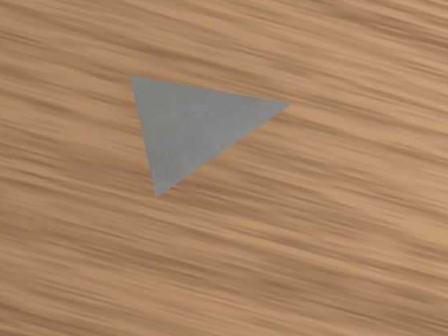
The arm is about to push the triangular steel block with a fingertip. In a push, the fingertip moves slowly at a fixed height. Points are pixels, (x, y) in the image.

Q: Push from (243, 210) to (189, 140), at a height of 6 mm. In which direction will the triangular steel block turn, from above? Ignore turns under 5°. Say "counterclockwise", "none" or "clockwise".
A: clockwise
